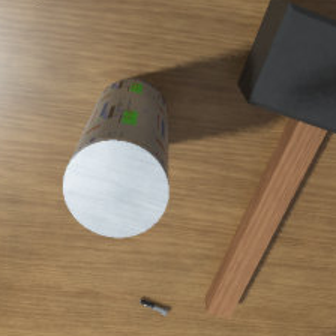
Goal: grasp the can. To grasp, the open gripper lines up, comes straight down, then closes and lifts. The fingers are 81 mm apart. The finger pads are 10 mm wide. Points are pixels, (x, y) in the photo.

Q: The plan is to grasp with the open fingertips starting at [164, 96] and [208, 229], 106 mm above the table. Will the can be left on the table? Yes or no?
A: Yes
